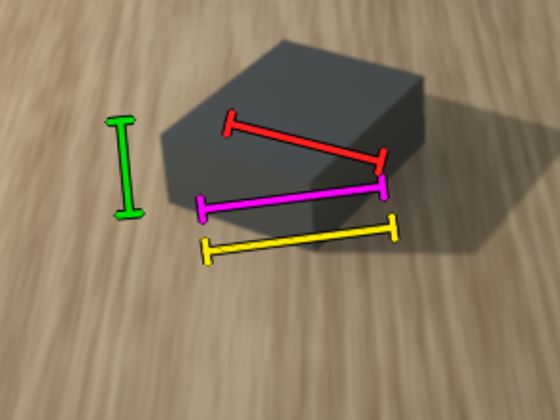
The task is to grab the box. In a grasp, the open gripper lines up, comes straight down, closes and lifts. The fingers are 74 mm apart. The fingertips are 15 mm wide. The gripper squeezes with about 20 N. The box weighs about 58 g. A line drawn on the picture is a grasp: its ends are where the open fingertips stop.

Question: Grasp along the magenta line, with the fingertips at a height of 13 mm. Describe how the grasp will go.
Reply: It slips out as the fingers close.
